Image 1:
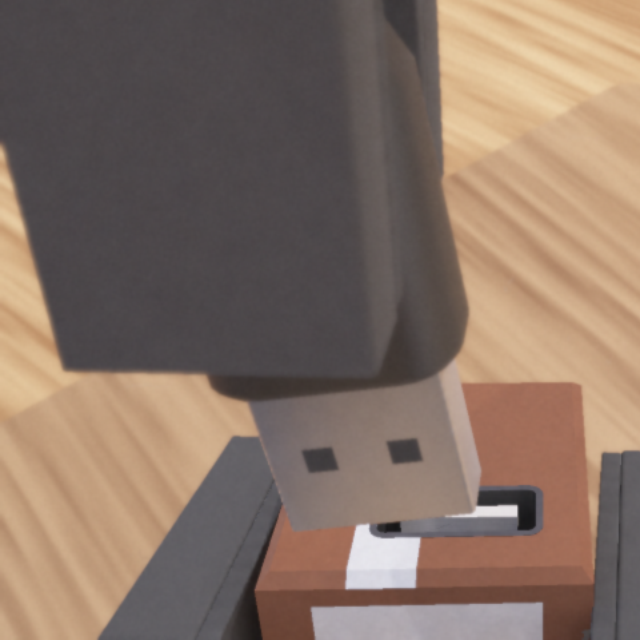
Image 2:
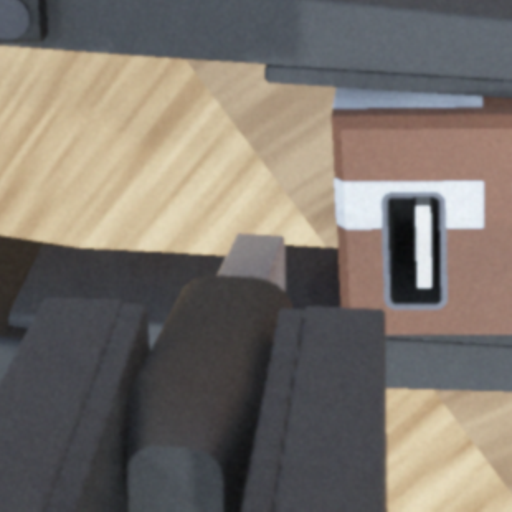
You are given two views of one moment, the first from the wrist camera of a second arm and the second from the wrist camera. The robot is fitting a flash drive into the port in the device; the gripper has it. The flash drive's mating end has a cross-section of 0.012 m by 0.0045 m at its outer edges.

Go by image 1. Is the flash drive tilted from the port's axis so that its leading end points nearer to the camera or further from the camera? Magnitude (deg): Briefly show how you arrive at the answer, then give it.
Leading end at [389, 502]
10 mm back along its center line: [352, 377]
If it were straight, that would be at [377, 371]
The difference has a component of 1.6 px nearer to the camera
At about 8.56 px/mm, that's 1.6 / 8.56 = 0.2 mm
Its back end leans asin(0.2 / 10) = 1° that way, so its leading end points further from the camera
Answer: 1° further

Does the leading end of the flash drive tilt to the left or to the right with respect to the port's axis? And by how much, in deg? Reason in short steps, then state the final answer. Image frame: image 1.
Leading end at [389, 502]
10 mm back along its center line: [352, 377]
If it were straight, that would be at [377, 371]
The difference has a component of 25.3 px to the left
At about 16.7 px/mm, that's 25.3 / 16.7 = 1.5 mm
Its back end leans asin(1.5 / 10) = 9° that way, so its leading end points to the right
Answer: 9° right

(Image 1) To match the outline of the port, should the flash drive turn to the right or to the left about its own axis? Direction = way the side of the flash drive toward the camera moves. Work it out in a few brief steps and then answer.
Across its leading end, its midline runs from [300, 511] to [479, 492]
Matched to the port, that would run from [299, 514] to [479, 490]
So it's rolled about 3° to the left
Answer: Right

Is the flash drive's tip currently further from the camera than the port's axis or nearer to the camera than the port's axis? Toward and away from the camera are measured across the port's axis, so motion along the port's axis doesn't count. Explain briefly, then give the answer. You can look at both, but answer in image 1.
Image 1: leading end at [389, 502], port at [458, 511]
Image 2: leading end at [261, 293], port at [414, 251]
Let g be the gap along the axis, d the offset away from image 1's camera, and s the offset to the right in image 1
s ≈ -4.9 mm
In image 1 it looks 0.9 mm out along the axis: 0.78 g + 0.62 d + 0.02 s = 0.9
In image 2 it looks -14.0 mm across the axis (right is positive): 0.98 d + 0.18 s = -14.0
Solving: g = 11.9 mm, d = -13.4 mm
Answer: Nearer
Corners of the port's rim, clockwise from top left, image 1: [383, 492], [536, 489], [536, 530], [375, 533]
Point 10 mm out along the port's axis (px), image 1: [452, 408]
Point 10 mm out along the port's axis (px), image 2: [412, 308]
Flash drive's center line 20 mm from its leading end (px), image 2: [217, 404]
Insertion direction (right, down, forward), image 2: [0.04, -0.43, 0.90]
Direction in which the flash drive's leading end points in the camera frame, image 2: [0.08, -0.30, 0.95]
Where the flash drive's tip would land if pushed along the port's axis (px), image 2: [275, 225]
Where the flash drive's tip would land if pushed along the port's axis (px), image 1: [401, 636]

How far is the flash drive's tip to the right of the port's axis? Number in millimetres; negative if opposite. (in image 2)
-14.2

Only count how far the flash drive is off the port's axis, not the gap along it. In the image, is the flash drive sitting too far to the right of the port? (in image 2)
No

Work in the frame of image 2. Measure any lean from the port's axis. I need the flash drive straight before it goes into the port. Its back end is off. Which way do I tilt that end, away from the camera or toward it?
Away from the camera.
